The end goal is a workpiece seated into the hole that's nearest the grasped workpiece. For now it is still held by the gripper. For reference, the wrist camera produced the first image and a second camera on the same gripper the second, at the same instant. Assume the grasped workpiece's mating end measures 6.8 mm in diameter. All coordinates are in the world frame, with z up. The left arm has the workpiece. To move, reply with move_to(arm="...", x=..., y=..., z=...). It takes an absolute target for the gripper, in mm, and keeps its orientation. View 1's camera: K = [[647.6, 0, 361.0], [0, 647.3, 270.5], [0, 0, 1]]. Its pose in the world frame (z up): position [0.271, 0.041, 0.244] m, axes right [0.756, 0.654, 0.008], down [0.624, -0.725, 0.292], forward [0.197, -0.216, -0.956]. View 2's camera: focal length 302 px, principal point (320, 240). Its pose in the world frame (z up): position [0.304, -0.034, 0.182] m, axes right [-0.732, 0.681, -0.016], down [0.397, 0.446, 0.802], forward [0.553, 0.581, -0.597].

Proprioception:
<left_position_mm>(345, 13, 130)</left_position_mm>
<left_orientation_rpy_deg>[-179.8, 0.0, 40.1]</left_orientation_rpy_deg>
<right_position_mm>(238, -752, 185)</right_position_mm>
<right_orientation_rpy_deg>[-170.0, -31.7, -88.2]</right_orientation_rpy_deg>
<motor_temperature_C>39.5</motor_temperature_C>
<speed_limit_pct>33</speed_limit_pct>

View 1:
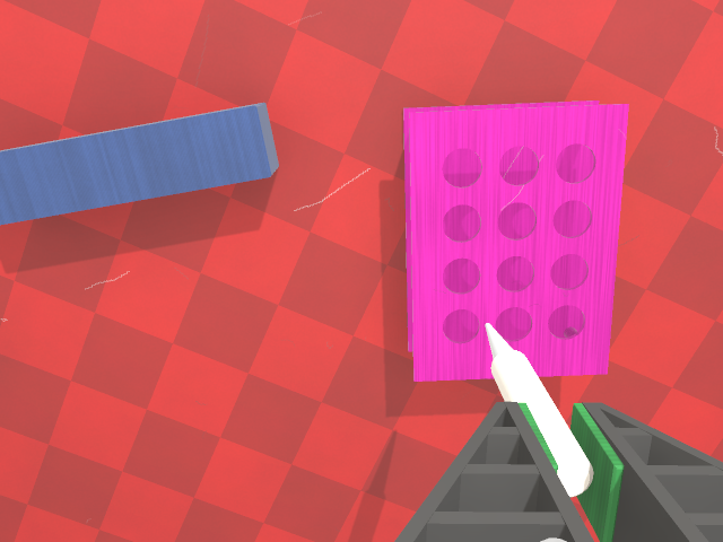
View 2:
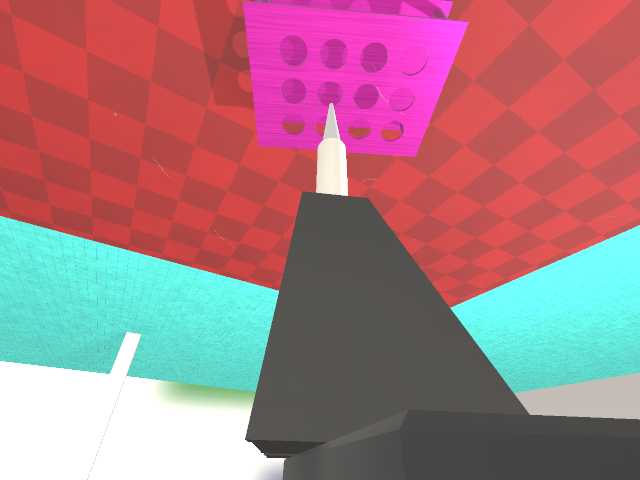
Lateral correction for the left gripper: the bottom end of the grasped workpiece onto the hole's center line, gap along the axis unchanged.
move_to(arm="left", x=343, y=13, z=130)
